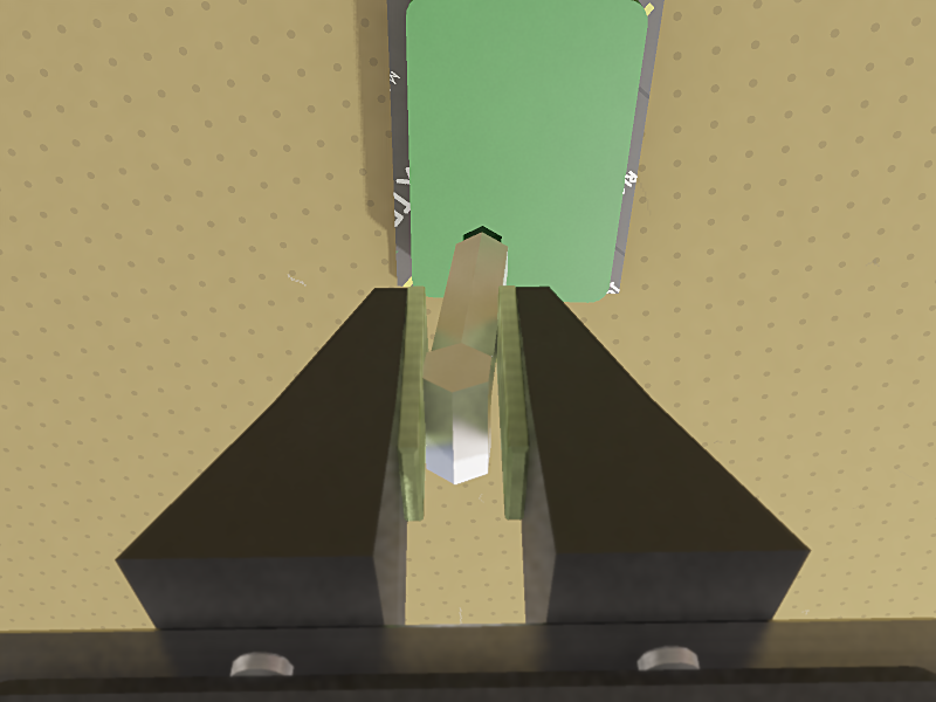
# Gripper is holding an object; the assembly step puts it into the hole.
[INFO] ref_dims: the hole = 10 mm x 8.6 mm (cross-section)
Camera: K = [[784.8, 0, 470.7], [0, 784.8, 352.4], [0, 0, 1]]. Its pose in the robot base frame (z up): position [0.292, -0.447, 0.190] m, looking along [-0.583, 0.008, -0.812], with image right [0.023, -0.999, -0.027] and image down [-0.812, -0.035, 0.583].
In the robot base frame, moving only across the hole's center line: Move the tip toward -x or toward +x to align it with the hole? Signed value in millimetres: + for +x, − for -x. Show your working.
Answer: Move to the right ≈ -0.1 mm, along [0.00, -1.00, 0.00]
Move further from the camera ≈ 21.5 mm, along [-1.00, 0.00, 0.00]
x: -0.1 × 0.0 + 21.5 × -1.0 = -21.5 mm
So: -21.5
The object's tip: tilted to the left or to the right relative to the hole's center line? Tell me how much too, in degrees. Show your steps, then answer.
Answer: Tip at [482, 256]
30 mm back along its center line: [460, 377]
If it were straight, that would be at [478, 366]
The difference has a component of 17.8 px to the left
At about 7.57 px/mm, that's 17.8 / 7.57 = 2.4 mm
Its rear end leans asin(2.4 / 30) = 5° that way, so its tip points to the right
So: Right, 5°
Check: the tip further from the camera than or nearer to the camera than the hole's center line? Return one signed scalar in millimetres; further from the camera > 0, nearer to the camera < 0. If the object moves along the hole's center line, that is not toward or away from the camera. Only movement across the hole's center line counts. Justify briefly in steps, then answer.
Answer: Tip at [482, 256], hole at [481, 245]
Gap along the axis ≈ 44.2 mm
Pushed straight in, it lands at [485, 153]
Its miss has a component of 91.9 px nearer to the camera
Scale that way ≈ 4.28 px/mm
Offset = 91.9 / 4.28 = 21.5 mm
So: -21.5
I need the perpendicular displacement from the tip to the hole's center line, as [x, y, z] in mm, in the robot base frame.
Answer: [-21.5, 0.1, 0.0]
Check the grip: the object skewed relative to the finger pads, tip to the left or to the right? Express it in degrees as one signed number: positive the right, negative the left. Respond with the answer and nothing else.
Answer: +7
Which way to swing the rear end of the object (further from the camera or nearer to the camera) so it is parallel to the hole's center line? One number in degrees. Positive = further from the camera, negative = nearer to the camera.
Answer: -4
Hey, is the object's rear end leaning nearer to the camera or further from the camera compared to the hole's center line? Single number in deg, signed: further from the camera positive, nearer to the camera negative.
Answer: +4
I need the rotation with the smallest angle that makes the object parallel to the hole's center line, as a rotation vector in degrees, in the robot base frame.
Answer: [4, 4, 0]
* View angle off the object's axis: 33°
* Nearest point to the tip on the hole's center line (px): [478, 362]
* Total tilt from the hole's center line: 6°
